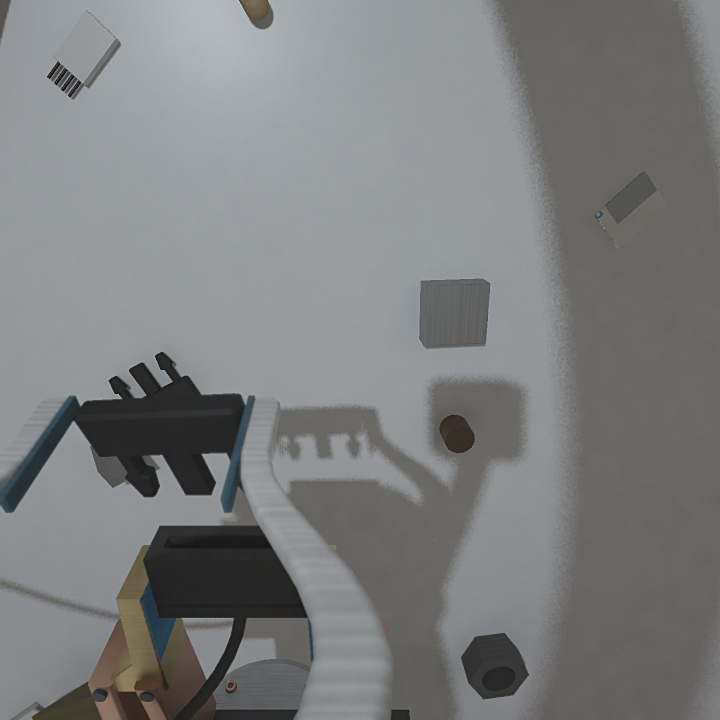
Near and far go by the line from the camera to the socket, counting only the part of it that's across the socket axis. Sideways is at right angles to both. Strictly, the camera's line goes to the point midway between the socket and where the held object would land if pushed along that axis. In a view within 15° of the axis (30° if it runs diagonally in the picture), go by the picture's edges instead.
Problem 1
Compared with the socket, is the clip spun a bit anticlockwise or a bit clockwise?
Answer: clockwise

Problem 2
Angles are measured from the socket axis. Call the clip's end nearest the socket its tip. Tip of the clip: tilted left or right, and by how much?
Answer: Right by 12°

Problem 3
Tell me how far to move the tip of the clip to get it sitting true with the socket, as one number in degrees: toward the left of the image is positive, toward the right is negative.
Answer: 12°

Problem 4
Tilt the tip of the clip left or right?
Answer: Left

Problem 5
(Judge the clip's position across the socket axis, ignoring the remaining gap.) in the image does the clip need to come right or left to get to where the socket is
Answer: right

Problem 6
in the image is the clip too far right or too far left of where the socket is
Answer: too far left

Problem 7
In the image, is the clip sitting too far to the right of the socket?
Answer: No

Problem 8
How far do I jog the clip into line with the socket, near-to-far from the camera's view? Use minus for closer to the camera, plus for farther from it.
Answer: -2.1 mm

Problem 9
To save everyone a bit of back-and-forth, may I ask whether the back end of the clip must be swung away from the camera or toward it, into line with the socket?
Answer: Away

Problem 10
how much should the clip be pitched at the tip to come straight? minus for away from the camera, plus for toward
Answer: +7°

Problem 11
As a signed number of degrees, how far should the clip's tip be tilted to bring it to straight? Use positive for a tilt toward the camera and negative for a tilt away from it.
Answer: +7°

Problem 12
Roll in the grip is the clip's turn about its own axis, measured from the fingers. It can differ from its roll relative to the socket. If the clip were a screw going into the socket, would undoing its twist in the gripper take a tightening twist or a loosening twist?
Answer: It would take a loosening twist of 5 degrees.

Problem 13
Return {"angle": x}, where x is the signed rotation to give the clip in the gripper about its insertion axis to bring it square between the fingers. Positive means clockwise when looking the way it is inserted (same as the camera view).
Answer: {"angle": -5}

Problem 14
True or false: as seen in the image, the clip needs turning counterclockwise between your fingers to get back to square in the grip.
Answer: True
